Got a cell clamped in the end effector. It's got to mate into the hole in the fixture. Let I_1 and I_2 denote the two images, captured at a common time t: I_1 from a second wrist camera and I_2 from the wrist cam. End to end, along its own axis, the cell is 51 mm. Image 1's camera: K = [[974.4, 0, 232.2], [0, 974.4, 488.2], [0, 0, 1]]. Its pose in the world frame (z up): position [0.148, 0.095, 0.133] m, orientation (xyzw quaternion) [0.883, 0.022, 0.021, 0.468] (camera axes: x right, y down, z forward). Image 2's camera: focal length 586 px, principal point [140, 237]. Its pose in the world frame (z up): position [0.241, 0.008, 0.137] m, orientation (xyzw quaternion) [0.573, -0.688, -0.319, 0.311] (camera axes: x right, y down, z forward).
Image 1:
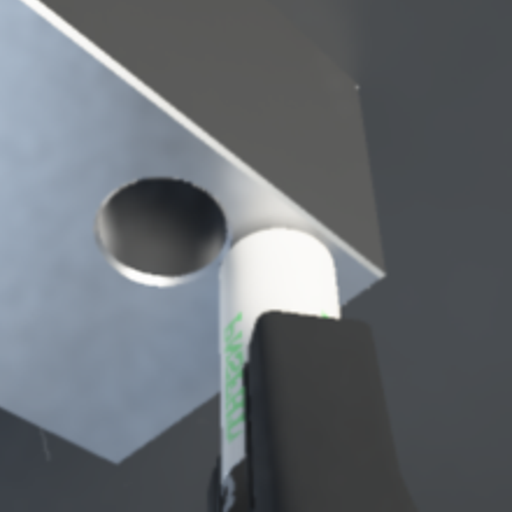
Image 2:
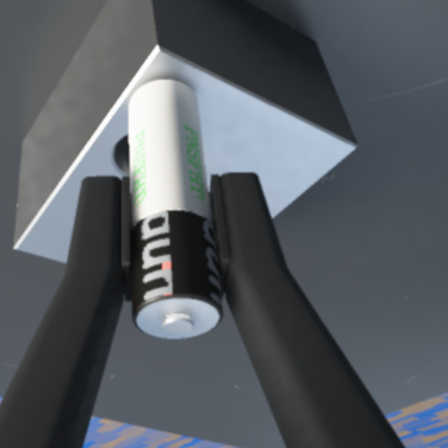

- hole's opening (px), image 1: [163, 233]
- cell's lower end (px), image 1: [276, 273]
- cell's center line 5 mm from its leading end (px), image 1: [278, 300]
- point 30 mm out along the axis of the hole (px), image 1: [156, 432]
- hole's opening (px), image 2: [147, 156]
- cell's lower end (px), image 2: [163, 106]
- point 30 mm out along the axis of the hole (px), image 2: [158, 264]
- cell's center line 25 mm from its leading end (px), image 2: [169, 198]
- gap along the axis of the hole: 0 mm
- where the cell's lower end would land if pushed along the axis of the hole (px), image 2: [163, 105]
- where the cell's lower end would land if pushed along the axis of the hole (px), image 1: [276, 271]
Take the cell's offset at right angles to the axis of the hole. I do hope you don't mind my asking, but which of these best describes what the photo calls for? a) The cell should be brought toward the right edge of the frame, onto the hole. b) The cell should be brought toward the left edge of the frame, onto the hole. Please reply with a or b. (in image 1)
b
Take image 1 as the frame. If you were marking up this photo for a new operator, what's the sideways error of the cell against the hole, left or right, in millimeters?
Right, 14 mm
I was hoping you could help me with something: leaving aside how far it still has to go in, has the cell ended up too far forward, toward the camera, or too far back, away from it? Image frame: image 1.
back
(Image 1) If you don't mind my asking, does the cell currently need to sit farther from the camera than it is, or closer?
closer
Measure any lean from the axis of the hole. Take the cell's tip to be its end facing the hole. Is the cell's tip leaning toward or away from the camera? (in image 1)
It's leaning away from the camera.
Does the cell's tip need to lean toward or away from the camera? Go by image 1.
It needs to lean toward the camera.
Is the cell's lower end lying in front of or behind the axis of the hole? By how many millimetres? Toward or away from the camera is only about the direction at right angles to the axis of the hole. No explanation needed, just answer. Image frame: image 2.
in front, 14 mm
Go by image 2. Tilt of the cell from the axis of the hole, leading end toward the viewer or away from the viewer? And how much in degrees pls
0°
